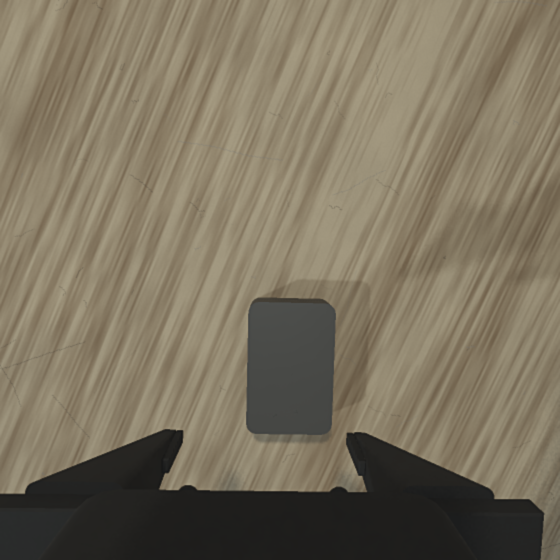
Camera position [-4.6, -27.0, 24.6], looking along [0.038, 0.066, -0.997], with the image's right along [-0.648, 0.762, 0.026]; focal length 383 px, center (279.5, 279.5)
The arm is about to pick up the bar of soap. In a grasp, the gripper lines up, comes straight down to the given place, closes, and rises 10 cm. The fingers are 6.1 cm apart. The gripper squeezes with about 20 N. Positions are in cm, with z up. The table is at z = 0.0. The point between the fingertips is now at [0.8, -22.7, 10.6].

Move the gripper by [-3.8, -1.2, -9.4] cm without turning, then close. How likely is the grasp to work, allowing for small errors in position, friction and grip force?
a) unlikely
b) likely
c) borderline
c
